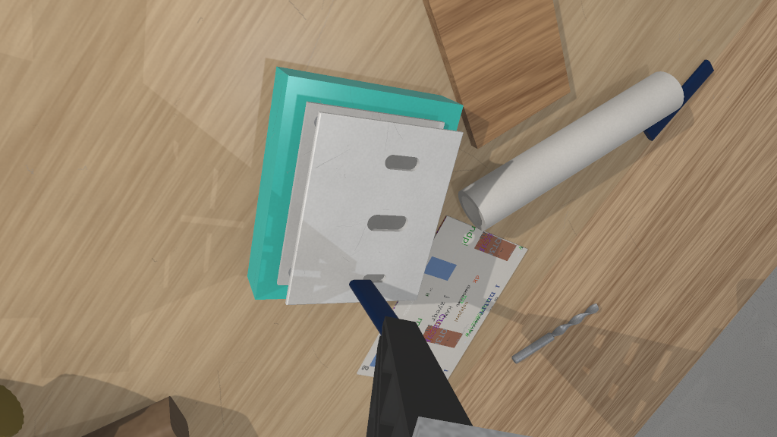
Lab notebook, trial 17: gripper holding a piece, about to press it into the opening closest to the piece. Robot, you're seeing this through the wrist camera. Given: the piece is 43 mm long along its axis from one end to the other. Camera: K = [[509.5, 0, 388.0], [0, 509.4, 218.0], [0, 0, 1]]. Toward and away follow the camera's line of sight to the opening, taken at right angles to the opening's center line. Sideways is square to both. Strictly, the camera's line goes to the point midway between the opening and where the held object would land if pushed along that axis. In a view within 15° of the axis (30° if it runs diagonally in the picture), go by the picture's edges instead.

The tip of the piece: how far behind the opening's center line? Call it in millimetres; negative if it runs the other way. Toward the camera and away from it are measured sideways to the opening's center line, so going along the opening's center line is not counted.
-3.7
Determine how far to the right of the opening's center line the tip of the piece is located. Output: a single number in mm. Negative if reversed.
-5.0
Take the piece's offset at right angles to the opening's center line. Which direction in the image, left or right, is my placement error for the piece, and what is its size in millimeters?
Left, 5.0 mm
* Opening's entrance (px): (374,278)
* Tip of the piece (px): (360,283)
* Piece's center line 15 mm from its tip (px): (377,307)
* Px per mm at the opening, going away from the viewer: 2.2
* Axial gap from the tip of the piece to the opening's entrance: 2.3 mm
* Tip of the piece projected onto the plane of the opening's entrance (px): (358,280)
